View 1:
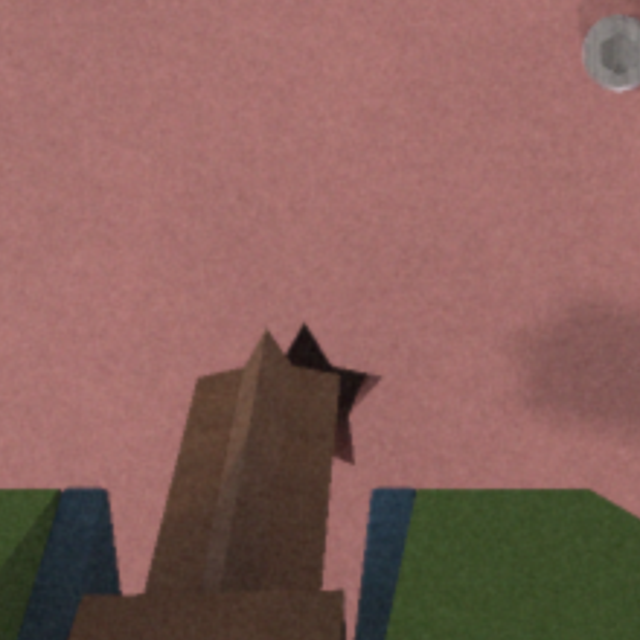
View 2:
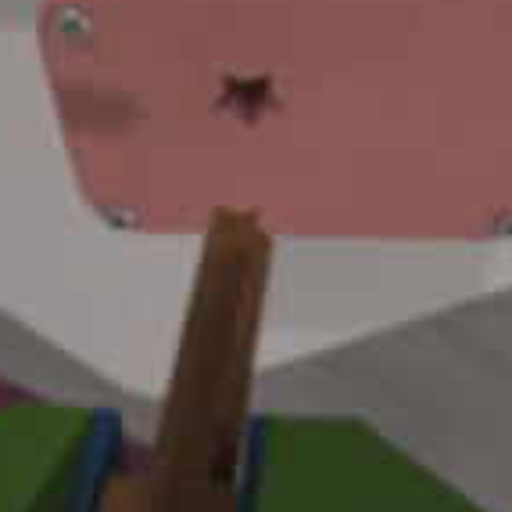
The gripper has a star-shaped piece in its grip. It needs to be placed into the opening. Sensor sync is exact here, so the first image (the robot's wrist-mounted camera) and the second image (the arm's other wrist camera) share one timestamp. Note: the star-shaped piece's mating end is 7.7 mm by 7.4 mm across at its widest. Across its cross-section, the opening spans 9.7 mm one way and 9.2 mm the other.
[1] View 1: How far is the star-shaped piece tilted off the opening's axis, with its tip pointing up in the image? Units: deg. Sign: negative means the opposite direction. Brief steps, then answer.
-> Tip at [269, 397]
20 mm back along its center line: [244, 551]
If it were straight, that would be at [216, 487]
The difference has a component of 65.9 px down in the image
At about 20.89 px/mm, that's 65.9 / 20.89 = 3.2 mm
Its tail end leans asin(3.2 / 20) = 9° that way, so its tip points up in the image
Answer: 9
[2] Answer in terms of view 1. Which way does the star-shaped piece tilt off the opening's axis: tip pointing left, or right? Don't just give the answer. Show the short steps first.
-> Tip at [269, 397]
20 mm back along its center line: [244, 551]
If it were straight, that would be at [216, 487]
The difference has a component of 25.9 px right
At about 21.55 px/mm, that's 25.9 / 21.55 = 1.2 mm
Its tail end leans asin(1.2 / 20) = 3° that way, so its tip points left
Answer: left
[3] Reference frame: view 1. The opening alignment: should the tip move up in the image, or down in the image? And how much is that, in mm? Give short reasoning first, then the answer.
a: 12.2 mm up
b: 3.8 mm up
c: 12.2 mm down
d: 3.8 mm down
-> Tip at [269, 397], opening at [305, 401]
Gap along the axis ≈ 17.0 mm
Pushed straight in, it lands at [303, 340]
Its miss has a component of 60.7 px up in the image
Scale that way ≈ 15.8 px/mm
Offset = 60.7 / 15.8 = 3.8 mm
Answer: d
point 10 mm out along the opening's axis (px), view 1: [287, 437]
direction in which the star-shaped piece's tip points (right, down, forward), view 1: [-0.06, -0.34, 0.94]
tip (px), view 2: [238, 229]
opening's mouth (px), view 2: [247, 99]
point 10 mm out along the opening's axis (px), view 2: [241, 159]
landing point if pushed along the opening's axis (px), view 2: [249, 122]
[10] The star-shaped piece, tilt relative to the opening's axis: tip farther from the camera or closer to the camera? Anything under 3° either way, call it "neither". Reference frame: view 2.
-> farther
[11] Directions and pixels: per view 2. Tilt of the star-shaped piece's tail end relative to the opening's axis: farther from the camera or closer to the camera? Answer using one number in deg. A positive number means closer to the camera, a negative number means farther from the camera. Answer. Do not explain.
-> 9
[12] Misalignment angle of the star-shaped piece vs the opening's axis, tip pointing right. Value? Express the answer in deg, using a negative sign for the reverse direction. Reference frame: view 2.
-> 5
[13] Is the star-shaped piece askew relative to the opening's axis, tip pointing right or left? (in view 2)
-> right
